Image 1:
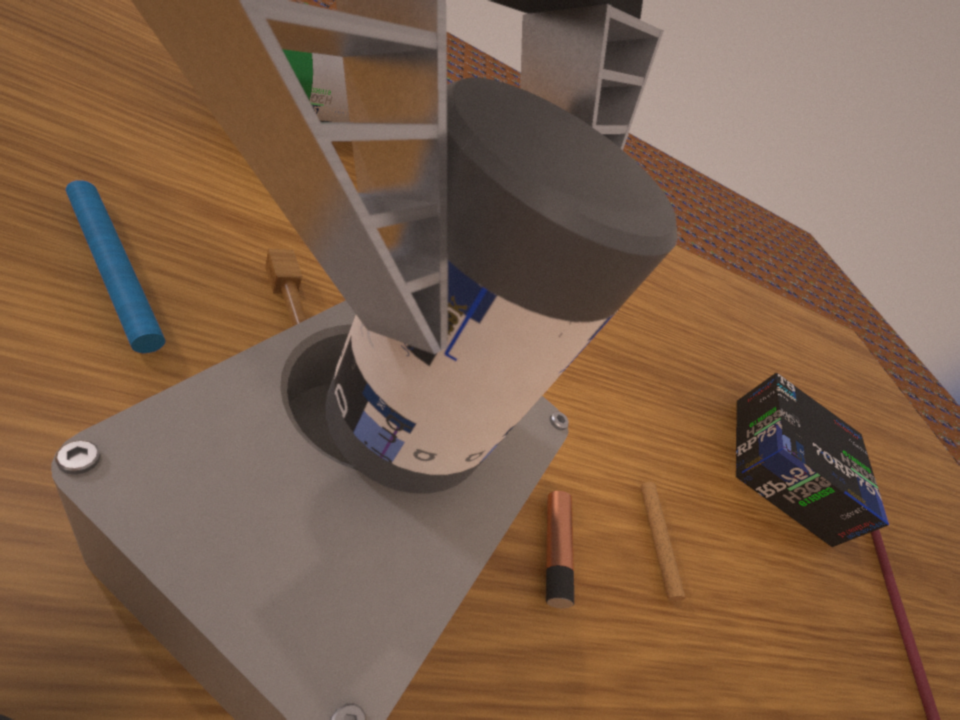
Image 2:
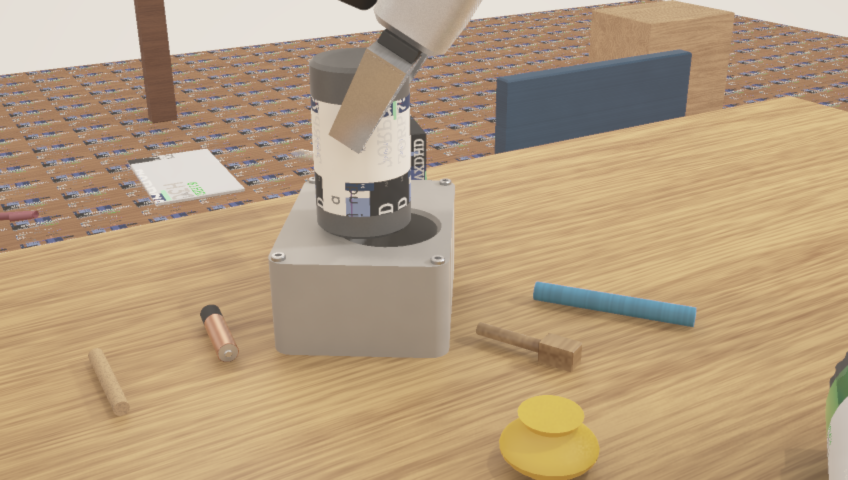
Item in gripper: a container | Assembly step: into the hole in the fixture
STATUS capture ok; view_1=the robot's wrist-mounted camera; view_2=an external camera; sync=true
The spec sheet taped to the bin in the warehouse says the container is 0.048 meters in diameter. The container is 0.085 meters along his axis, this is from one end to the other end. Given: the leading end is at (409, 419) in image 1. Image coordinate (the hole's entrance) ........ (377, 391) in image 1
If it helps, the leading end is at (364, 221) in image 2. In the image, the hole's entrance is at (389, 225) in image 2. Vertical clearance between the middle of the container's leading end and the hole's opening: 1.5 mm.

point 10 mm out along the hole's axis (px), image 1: (387, 371)
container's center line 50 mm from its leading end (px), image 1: (483, 297)
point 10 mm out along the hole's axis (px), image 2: (388, 207)
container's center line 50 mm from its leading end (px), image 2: (361, 128)
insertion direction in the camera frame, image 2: [0.00, 0.92, 0.40]
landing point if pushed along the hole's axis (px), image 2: (364, 224)
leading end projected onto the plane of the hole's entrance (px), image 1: (407, 422)

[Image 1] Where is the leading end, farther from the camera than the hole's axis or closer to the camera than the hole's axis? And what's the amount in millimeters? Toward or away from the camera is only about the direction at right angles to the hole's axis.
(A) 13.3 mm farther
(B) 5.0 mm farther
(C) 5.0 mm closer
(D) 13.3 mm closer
C

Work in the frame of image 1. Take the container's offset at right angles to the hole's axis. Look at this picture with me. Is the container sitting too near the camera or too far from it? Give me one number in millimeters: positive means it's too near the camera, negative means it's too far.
+5.0 mm

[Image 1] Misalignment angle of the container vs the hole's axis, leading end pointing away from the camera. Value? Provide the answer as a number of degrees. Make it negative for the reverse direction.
0
